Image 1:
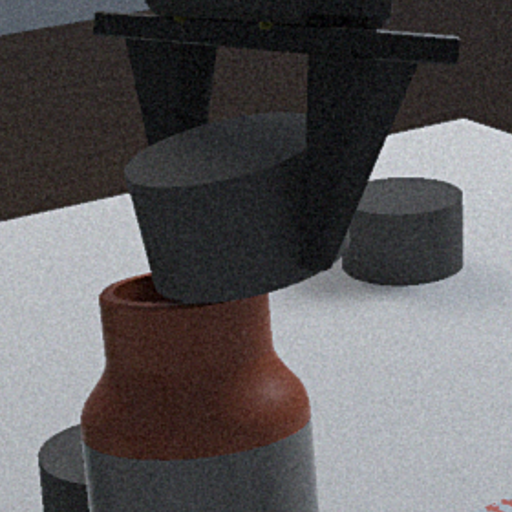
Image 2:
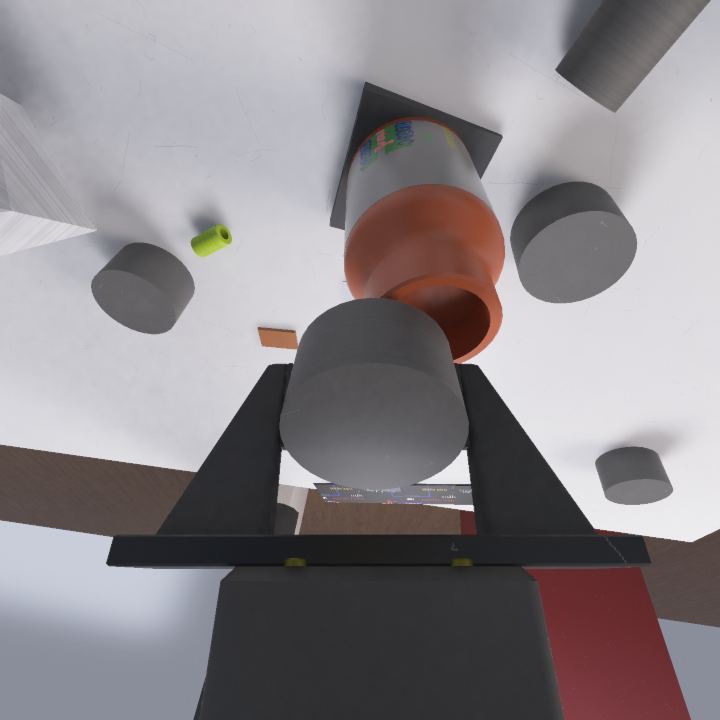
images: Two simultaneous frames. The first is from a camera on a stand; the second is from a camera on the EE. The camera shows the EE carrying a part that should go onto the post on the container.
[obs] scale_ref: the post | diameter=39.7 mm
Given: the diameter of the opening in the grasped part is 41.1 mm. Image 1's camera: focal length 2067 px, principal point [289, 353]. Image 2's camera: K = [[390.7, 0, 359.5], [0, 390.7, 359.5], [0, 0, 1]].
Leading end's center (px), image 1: [252, 261]
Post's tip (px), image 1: [182, 285]
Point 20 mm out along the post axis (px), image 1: [174, 201]
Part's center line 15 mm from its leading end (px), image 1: [237, 200]
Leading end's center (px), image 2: [373, 364]
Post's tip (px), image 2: [433, 329]
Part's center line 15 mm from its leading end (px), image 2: [373, 399]
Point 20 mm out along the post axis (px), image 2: [443, 383]
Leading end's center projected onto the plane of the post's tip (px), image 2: [372, 348]
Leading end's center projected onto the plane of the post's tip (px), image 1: [254, 289]

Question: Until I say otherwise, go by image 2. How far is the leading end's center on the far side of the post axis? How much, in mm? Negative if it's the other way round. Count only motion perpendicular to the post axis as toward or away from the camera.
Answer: 6

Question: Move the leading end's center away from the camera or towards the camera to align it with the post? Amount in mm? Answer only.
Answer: 6 mm towards

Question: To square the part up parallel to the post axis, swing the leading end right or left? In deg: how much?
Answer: 0°

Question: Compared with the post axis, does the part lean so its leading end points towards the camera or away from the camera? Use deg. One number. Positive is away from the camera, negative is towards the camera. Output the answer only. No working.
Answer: 11
